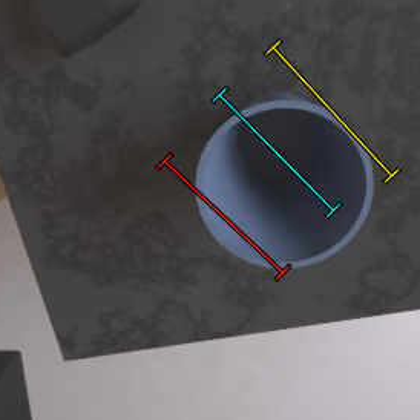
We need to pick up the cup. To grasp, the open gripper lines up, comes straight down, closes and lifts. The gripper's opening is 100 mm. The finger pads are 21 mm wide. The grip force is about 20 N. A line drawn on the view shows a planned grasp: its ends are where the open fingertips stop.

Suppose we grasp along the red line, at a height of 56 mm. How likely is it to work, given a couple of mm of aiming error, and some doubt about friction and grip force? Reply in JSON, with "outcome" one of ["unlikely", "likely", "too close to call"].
{"outcome": "unlikely"}
